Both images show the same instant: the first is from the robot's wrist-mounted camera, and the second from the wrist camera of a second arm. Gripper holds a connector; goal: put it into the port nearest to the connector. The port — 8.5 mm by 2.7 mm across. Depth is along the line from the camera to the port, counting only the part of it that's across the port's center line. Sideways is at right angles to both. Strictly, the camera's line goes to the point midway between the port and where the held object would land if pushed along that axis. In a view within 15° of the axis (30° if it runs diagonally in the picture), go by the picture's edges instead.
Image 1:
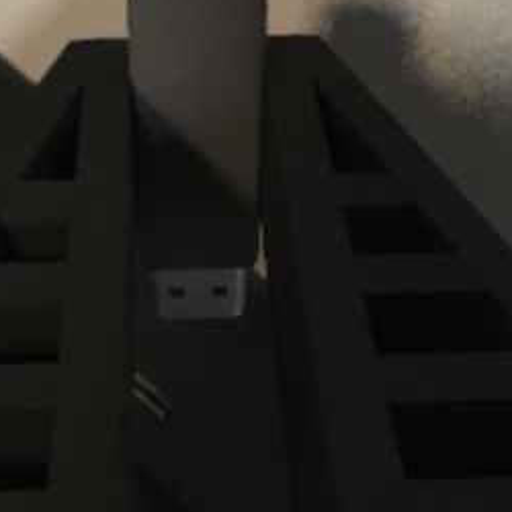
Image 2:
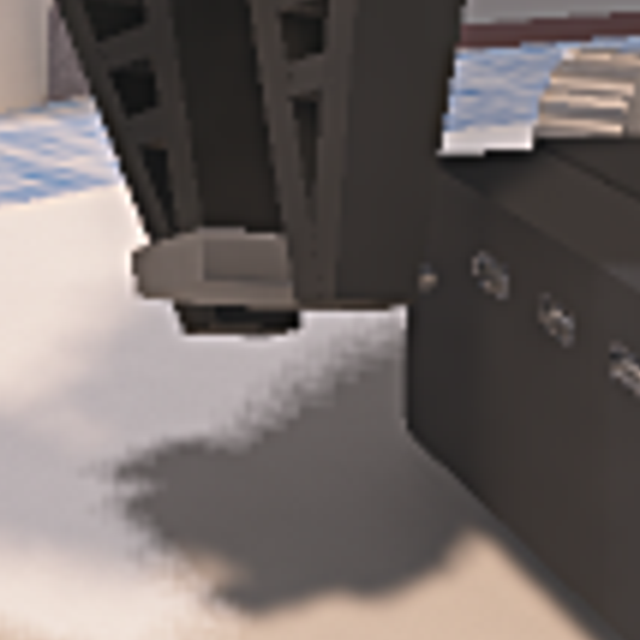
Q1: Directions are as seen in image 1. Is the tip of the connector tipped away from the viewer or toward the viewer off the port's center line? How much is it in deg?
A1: Away, 20°

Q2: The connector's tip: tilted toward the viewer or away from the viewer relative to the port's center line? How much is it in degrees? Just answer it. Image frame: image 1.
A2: Away, 20°

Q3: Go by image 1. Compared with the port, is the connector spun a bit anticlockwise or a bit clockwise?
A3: anticlockwise

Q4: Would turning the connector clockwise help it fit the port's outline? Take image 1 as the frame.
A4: Yes.
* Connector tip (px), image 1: (197, 310)
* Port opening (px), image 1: (140, 387)
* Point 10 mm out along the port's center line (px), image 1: (201, 318)
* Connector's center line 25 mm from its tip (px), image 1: (196, 71)
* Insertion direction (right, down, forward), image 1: [-0.56, 0.69, 0.45]
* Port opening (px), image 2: (492, 274)
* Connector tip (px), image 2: (405, 283)
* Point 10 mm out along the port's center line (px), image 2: (406, 281)
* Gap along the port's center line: 10 mm
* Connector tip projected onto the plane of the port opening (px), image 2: (494, 276)
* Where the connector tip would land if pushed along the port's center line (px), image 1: (134, 381)
